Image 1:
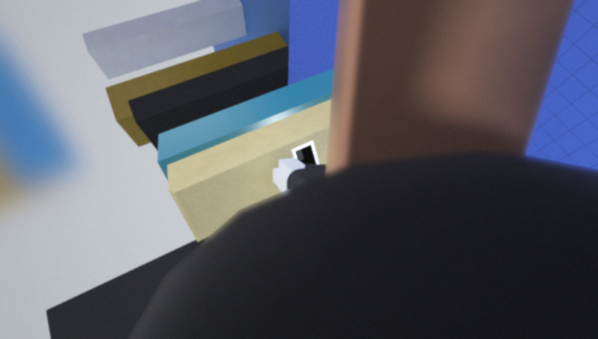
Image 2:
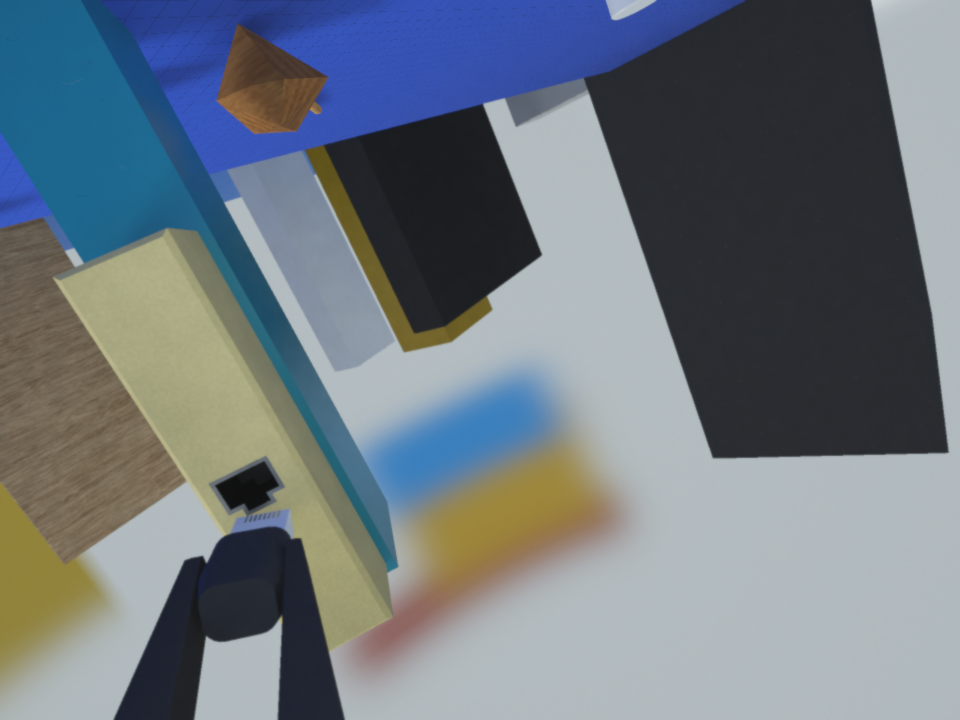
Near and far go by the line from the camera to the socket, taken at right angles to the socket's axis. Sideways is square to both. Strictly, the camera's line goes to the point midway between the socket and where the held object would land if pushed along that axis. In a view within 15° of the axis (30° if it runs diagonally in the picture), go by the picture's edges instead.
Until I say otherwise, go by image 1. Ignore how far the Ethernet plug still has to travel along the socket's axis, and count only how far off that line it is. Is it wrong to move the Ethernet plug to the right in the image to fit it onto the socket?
No

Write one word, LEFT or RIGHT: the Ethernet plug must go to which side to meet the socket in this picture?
RIGHT

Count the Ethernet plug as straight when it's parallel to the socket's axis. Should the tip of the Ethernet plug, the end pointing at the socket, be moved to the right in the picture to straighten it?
Yes

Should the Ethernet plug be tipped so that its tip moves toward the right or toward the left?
Its tip should move toward the right.

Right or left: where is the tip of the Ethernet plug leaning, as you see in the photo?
left

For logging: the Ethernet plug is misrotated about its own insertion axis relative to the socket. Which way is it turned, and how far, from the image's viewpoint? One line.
clockwise 19 degrees

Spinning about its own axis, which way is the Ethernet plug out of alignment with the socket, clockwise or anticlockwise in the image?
It's out clockwise.

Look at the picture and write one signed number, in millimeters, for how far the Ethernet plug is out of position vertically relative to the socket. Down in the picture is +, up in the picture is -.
+3 mm

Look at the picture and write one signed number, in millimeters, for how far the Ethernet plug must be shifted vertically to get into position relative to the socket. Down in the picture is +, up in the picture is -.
-3 mm
